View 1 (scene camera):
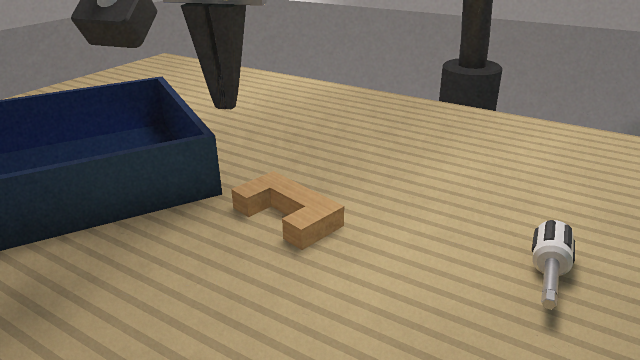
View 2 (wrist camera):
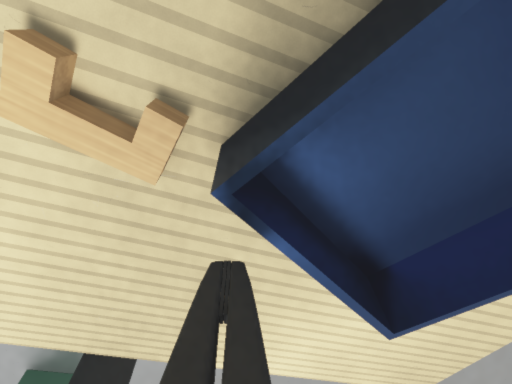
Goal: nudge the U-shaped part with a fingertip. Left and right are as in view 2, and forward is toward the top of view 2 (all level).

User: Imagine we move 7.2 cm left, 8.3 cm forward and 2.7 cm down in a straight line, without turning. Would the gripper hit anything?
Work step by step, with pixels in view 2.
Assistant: Path of the gripper's tip: (227, 264) to (64, 101)
Height above the table: 7.0 cm to 4.3 cm
Nothing is in the way.
Answer: No
